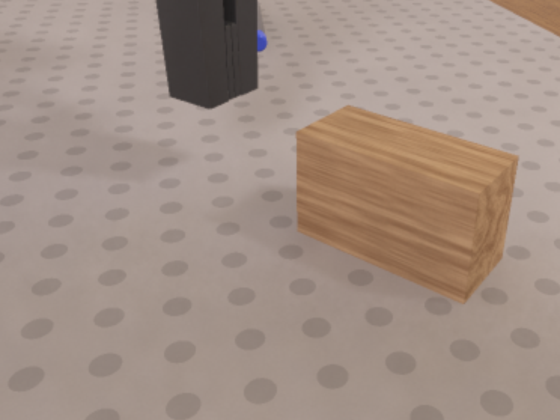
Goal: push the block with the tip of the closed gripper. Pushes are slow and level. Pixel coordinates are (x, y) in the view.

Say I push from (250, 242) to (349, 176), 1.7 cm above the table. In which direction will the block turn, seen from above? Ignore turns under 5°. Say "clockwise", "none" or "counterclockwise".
clockwise
